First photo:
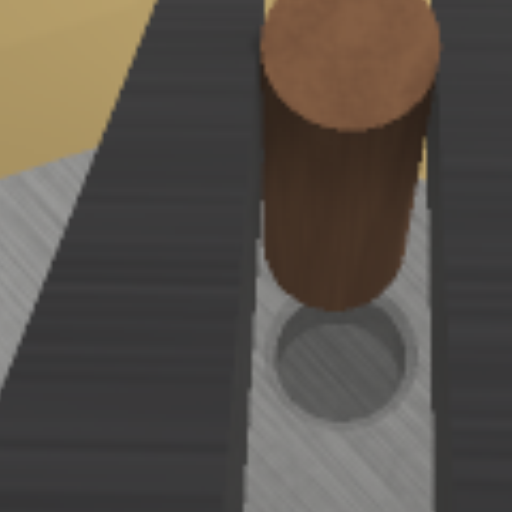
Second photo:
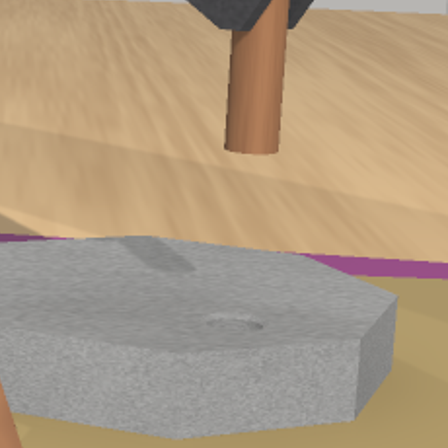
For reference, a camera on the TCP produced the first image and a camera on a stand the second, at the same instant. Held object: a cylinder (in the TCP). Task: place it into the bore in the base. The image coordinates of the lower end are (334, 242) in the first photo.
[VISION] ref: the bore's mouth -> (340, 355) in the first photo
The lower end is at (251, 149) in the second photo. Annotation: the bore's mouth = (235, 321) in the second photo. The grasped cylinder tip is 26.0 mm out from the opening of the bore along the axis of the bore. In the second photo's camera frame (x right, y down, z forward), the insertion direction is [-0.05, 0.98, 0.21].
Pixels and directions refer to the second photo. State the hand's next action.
Shift the cylinder 0.6 mm to the left and 0.8 mm nearer to the camera. Then guide it straight in.
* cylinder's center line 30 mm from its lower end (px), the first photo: (350, 51)
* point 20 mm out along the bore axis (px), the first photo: (349, 272)
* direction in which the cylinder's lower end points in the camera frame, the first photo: [0.01, 0.30, 0.96]
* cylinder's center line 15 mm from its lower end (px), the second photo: (258, 48)
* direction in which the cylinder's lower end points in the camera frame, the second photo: [-0.05, 0.98, 0.21]
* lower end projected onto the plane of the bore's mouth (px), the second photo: (239, 320)
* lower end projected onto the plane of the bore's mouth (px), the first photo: (324, 354)
